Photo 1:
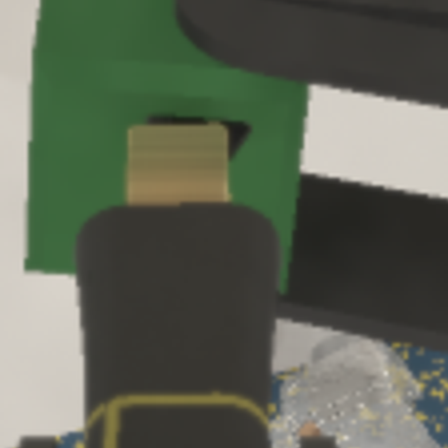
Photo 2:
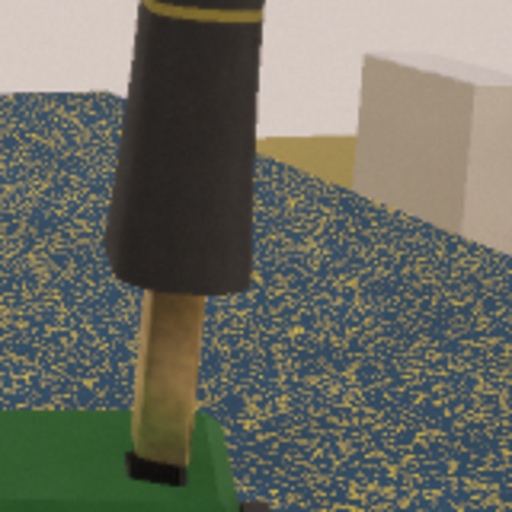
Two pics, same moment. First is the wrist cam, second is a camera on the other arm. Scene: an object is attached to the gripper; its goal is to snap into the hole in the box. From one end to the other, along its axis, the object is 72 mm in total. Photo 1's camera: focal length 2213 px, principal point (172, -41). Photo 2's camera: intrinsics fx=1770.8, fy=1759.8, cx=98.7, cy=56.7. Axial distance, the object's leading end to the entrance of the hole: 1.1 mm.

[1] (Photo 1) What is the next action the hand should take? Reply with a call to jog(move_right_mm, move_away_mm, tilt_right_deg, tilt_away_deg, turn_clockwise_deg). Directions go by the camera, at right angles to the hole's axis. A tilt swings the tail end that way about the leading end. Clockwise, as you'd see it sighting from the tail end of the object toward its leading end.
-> jog(1.9, 0.3, -2, 4, 5)
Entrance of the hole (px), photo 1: (197, 139)
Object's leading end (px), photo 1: (177, 143)
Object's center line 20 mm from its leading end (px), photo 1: (177, 273)
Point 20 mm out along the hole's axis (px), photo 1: (190, 281)
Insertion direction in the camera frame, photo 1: [0.04, -0.57, 0.82]
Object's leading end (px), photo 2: (158, 446)
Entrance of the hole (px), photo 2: (155, 464)
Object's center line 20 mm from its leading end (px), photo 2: (177, 239)
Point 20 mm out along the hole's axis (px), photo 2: (159, 254)
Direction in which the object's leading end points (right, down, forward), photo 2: [-0.08, 0.98, 0.18]
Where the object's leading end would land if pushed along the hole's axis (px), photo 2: (157, 457)
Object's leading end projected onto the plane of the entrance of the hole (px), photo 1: (178, 136)
